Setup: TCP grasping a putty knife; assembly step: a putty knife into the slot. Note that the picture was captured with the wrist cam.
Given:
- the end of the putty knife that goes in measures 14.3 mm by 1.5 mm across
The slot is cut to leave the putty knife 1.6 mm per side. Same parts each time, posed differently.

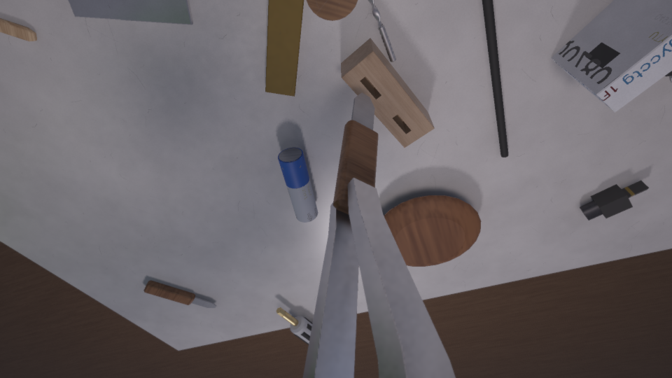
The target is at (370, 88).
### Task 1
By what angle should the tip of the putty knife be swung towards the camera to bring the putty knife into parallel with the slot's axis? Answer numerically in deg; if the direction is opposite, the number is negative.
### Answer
-11
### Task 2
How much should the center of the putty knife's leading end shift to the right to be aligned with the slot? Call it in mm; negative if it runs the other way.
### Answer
4
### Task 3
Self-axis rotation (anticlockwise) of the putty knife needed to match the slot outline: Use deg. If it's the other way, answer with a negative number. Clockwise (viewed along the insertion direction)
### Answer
-18
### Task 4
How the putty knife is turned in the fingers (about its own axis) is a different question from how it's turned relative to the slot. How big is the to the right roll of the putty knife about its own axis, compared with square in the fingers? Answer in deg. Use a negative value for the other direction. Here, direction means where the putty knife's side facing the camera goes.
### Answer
0
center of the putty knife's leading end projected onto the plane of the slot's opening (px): (364, 85)
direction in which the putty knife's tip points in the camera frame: [0.12, -0.80, 0.59]

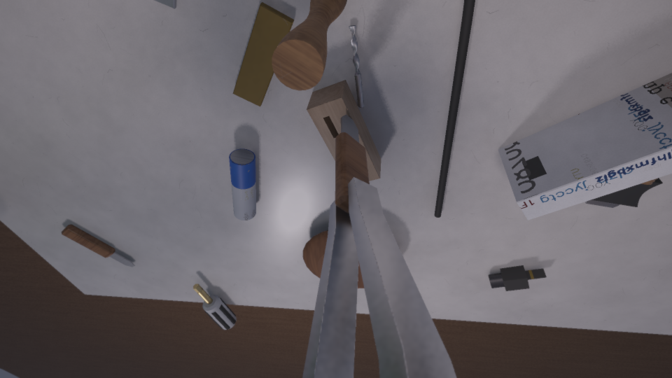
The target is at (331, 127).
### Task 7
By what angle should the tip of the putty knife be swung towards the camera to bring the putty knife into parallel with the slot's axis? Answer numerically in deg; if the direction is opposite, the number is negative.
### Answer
4
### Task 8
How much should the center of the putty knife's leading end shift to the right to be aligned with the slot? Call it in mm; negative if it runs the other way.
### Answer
-10
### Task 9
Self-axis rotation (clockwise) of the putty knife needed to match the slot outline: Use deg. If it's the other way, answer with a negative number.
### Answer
23
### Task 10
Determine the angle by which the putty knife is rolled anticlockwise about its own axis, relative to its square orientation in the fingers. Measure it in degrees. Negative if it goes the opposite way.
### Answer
-11
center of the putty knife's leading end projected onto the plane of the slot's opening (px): (349, 117)
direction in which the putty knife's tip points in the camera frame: [0.00, -0.66, 0.75]

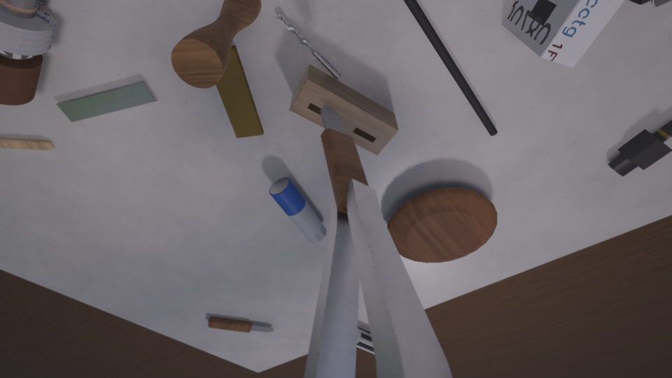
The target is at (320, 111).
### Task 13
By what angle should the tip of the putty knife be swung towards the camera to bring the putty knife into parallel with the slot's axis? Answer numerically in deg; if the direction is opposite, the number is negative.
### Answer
-6
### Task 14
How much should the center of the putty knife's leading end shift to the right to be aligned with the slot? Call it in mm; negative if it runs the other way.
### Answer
-5
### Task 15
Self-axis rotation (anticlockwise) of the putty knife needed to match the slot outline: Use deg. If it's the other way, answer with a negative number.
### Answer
0
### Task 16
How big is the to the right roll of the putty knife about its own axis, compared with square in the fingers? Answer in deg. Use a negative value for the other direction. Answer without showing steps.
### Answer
0
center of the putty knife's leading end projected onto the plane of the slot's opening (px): (328, 99)
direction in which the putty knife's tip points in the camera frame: [-0.17, -0.73, 0.66]

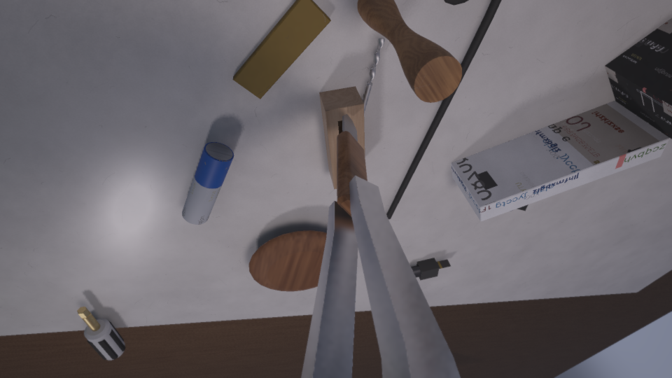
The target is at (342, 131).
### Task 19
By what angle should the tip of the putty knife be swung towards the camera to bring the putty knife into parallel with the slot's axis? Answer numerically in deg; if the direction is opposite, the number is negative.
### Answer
7
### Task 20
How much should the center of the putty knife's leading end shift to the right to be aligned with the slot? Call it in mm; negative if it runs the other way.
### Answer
-8
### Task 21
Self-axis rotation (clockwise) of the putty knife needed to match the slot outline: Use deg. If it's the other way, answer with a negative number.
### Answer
32
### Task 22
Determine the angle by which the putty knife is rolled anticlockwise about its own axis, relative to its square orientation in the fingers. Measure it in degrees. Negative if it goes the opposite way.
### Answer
-22
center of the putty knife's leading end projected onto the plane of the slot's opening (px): (348, 116)
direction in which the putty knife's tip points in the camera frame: [0.00, -0.66, 0.75]

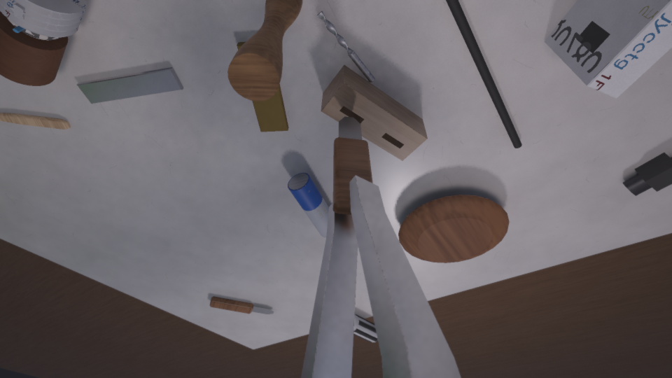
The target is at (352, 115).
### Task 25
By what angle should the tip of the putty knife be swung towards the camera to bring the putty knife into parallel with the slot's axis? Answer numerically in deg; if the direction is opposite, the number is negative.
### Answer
4
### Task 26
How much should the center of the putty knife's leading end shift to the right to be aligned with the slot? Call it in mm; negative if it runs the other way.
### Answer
2
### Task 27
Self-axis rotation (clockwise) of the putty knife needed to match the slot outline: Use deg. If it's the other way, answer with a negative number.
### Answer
28
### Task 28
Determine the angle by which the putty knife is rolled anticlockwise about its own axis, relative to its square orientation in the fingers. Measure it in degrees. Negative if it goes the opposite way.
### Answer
24
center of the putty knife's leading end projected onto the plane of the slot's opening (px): (349, 115)
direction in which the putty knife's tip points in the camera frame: [0.00, -0.66, 0.75]

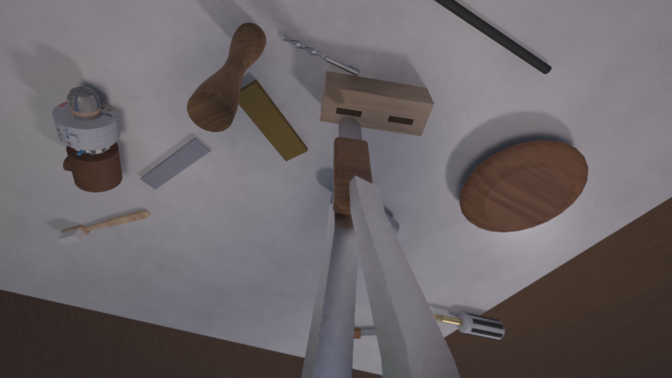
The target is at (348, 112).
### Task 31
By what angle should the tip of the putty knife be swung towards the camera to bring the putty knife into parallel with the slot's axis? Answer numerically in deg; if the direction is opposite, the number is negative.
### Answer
0
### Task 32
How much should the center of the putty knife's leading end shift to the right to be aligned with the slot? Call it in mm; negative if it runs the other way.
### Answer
0
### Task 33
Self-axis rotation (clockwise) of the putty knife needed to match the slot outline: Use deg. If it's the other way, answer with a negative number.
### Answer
0
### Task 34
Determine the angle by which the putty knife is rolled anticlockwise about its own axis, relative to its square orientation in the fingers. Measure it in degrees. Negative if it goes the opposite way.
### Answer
21
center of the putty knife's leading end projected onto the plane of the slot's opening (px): (348, 112)
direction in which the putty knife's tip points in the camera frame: [0.00, -0.66, 0.75]

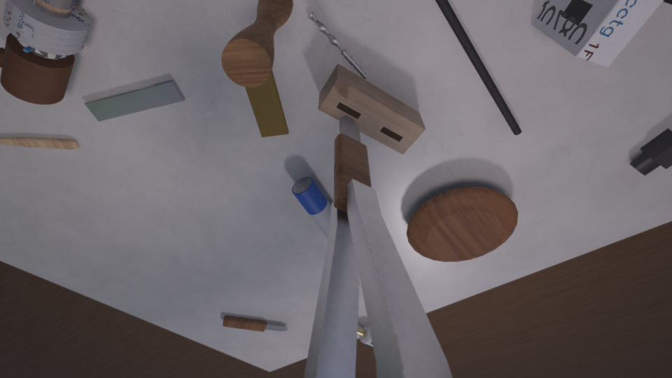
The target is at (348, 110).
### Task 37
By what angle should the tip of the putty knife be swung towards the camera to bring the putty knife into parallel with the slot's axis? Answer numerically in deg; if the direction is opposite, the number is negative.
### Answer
0
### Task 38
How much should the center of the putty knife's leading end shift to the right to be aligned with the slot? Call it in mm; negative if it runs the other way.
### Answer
0
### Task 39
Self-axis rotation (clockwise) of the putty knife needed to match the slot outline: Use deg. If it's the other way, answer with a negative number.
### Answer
0
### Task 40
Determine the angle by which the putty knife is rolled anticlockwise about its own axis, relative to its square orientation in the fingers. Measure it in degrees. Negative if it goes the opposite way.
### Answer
0
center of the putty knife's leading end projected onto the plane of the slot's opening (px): (348, 110)
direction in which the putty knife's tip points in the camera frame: [0.00, -0.66, 0.75]

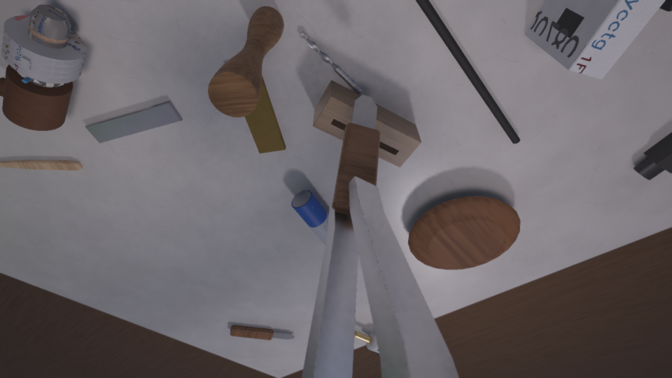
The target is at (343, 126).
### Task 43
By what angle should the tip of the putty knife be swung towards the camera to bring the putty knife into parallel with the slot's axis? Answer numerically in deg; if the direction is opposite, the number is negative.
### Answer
-11
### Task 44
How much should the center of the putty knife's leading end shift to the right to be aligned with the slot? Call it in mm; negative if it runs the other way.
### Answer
-17
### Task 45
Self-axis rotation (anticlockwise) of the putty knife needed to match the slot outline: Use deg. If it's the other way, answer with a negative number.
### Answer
-14
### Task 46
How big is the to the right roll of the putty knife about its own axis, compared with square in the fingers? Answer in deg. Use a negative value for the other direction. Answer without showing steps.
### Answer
-16
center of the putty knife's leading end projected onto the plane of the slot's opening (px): (366, 93)
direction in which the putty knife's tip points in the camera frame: [0.13, -0.79, 0.60]
